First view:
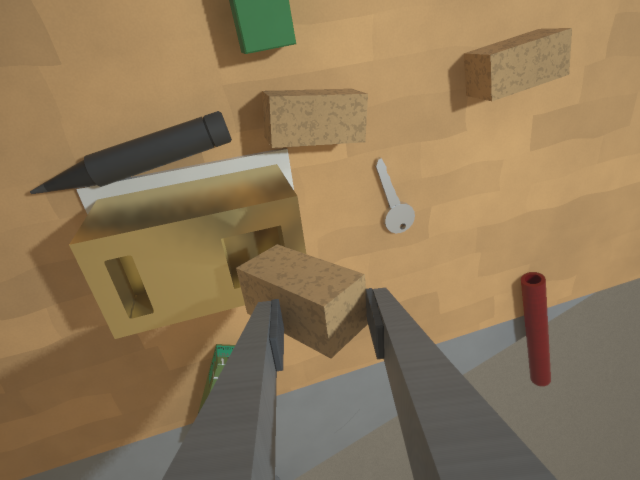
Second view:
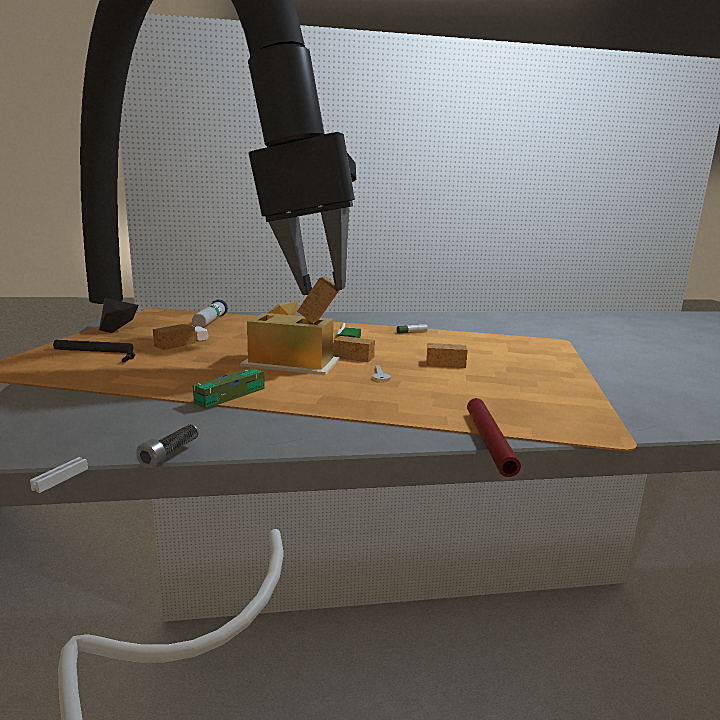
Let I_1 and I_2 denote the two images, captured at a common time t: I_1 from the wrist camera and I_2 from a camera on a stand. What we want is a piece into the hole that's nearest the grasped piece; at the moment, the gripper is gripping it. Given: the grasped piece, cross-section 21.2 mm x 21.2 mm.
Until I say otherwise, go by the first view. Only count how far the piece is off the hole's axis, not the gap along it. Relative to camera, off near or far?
Far
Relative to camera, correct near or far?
Near
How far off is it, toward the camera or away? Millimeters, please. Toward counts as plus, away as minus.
-5.5 mm
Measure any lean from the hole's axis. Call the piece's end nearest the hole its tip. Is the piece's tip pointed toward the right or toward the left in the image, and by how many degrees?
Toward the left, 33°
